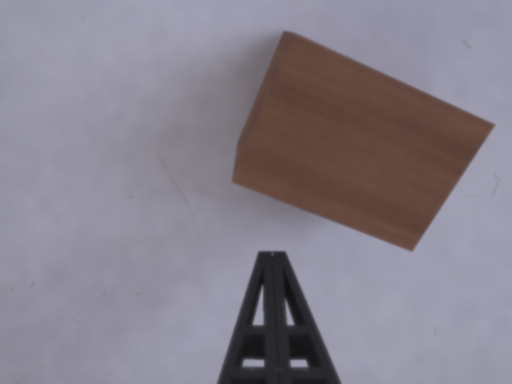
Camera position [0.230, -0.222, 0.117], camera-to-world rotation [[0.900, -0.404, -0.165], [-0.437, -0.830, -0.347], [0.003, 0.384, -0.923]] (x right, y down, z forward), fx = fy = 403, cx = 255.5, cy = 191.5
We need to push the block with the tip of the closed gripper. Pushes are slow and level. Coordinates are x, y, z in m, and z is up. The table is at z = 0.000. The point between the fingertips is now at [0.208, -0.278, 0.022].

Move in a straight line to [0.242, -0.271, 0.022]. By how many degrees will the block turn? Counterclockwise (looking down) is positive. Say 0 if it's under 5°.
26
